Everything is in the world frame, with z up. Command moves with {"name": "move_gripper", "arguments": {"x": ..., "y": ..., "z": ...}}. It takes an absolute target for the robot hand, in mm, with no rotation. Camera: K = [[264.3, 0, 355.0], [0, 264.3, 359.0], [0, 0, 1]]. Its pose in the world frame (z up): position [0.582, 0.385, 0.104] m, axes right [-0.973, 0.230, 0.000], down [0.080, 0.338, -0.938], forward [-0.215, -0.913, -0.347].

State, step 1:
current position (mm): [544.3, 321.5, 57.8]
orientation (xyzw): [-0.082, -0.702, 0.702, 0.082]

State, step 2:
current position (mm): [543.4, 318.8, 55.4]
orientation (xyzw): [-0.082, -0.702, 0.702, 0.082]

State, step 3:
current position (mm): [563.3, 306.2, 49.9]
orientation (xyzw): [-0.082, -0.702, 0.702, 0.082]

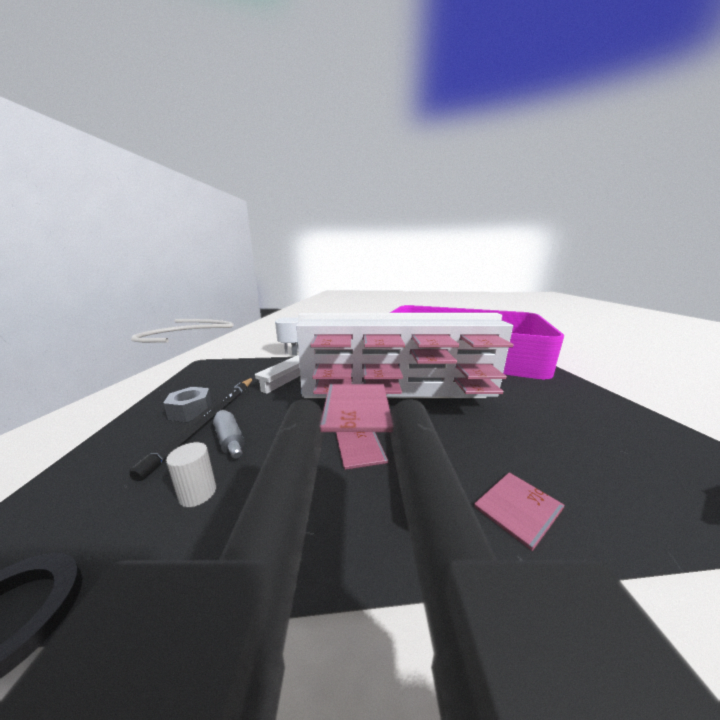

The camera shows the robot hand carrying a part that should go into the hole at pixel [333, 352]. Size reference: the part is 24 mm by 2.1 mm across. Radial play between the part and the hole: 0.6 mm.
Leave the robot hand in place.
{"name": "move_gripper", "arguments": {"x": 563.3, "y": 306.2, "z": 49.9}}

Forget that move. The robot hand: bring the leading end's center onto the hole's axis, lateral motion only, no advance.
{"name": "move_gripper", "arguments": {"x": 578.2, "y": 302.7, "z": 44.4}}
